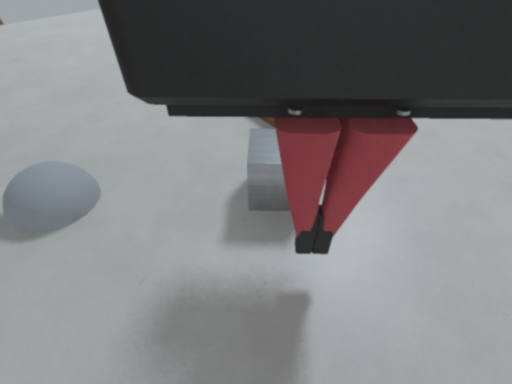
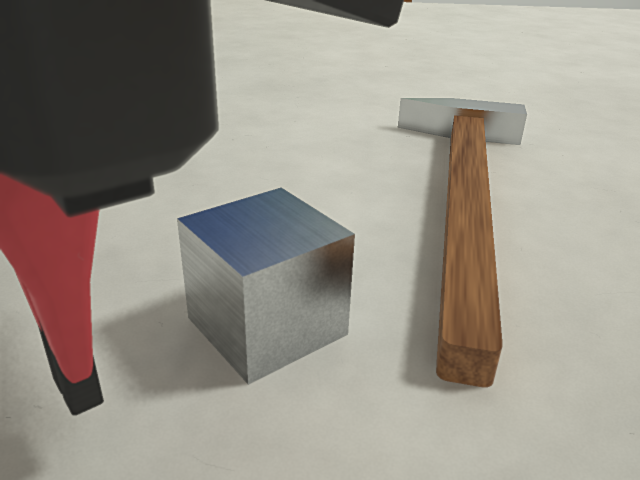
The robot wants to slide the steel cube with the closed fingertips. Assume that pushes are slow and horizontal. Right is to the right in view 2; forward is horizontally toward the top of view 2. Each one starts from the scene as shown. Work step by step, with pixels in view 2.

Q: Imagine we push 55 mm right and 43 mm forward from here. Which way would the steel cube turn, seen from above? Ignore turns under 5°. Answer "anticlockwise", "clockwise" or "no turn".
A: Center of mass: [265, 278]
Path: [78, 390] to [286, 300]
Looking along the push, its line passes 16 mm right of the center of mass.
Pushing on the right turns it counterclockwise.
Answer: anticlockwise

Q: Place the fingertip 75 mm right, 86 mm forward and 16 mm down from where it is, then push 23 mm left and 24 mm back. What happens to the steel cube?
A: Center of mass: [265, 278]
Path: [340, 269] to [283, 303]
The line of the push goes through the center of mass.
That leaves almost no lever to turn it.
Answer: It slides along with almost no turn.
